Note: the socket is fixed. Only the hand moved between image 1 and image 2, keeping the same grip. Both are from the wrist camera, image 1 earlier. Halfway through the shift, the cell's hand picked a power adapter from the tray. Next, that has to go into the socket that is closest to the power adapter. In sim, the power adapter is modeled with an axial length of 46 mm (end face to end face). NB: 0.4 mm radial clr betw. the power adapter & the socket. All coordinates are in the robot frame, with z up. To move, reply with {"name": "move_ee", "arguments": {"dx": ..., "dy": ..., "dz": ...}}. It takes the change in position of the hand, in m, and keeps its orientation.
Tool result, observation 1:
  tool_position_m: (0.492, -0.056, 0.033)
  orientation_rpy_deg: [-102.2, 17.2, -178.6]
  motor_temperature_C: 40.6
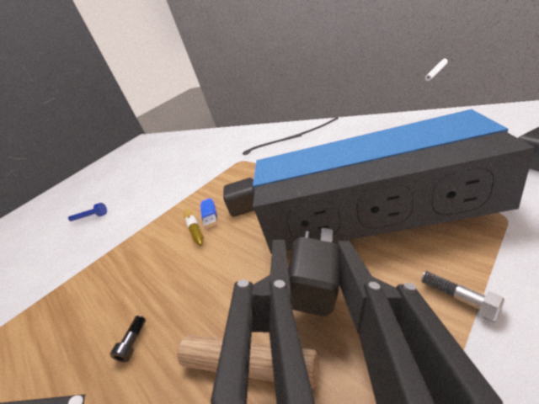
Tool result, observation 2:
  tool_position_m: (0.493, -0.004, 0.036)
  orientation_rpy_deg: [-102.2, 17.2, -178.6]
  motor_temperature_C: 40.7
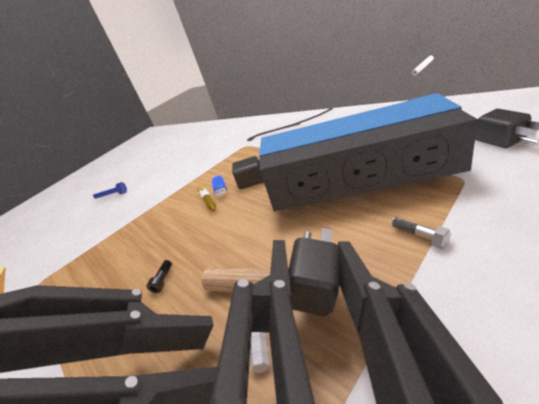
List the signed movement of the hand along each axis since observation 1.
(0.001, 0.052, 0.003)
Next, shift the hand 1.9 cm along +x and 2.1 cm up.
{"name": "move_ee", "arguments": {"dx": 0.019, "dy": 0.000, "dz": 0.021}}
